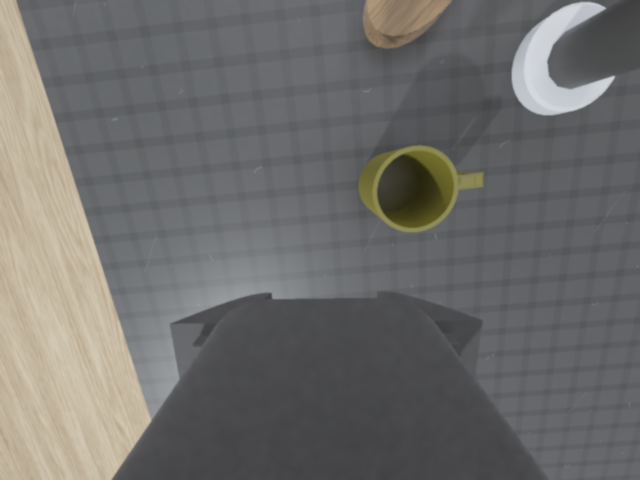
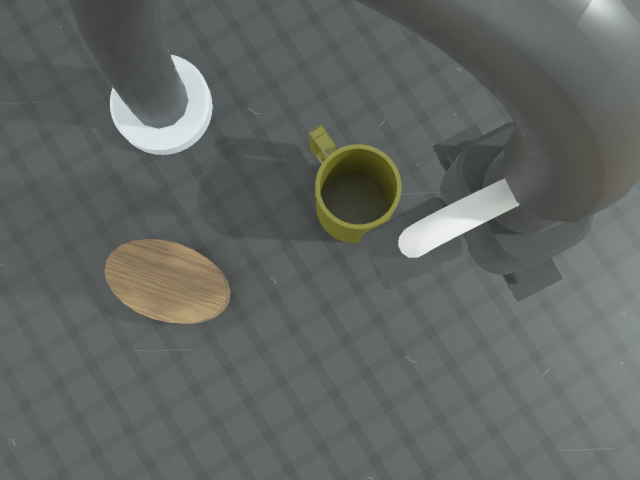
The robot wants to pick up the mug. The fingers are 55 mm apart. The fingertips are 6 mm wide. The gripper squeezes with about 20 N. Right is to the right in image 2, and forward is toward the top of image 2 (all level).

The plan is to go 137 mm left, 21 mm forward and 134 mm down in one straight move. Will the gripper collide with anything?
Yes
